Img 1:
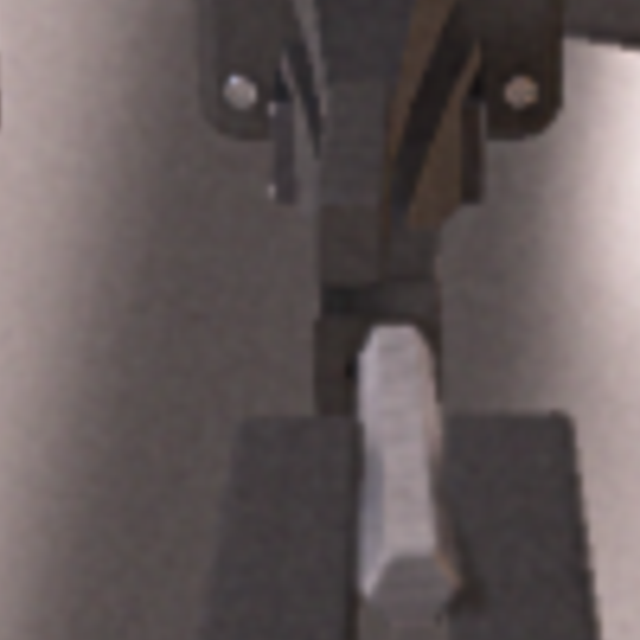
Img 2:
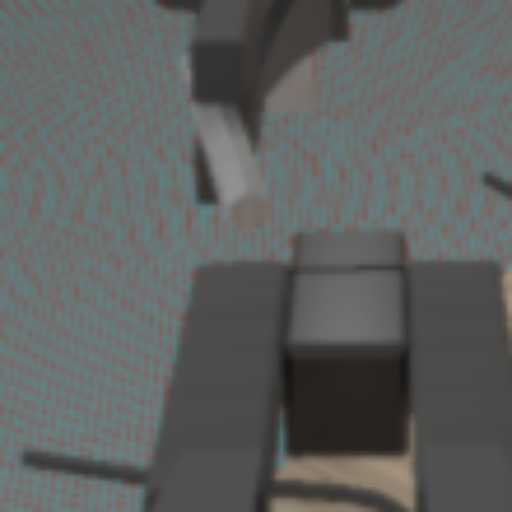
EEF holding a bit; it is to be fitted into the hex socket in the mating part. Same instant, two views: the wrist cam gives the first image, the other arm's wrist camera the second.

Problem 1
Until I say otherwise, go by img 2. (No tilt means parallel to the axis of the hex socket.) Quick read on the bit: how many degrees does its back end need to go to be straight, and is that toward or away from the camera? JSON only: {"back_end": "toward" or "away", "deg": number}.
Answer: {"back_end": "toward", "deg": 3.4}

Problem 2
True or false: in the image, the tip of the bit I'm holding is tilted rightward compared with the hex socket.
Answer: True

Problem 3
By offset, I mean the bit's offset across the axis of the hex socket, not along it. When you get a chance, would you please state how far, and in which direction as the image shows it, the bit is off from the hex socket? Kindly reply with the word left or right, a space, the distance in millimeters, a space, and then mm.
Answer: left 12.3 mm

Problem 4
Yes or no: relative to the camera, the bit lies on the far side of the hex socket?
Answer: Yes

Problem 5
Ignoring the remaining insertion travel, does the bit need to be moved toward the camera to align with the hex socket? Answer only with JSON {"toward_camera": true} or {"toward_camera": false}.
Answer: {"toward_camera": true}

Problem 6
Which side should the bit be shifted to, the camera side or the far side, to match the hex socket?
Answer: The camera side, 3.8 mm.
